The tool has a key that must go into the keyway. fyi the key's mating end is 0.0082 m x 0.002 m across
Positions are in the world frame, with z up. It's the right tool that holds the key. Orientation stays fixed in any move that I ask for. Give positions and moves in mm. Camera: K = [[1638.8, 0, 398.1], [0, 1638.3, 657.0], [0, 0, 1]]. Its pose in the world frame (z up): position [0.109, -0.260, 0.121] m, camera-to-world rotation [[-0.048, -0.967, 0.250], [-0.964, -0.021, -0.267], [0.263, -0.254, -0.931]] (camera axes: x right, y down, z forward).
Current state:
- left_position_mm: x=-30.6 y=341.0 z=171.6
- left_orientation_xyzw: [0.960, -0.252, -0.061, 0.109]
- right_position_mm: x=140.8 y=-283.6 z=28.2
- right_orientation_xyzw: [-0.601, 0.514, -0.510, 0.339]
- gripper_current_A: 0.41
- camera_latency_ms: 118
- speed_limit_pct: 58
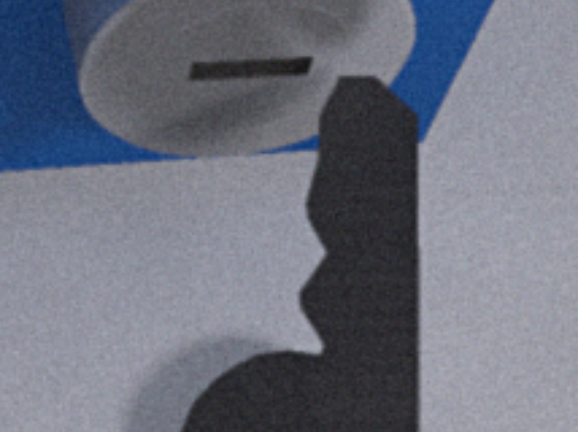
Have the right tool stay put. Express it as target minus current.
x=0.0 y=0.0 z=0.0
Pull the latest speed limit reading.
58%
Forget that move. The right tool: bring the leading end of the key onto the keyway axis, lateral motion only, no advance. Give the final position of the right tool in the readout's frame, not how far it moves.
x=139.5 y=-276.7 z=27.7
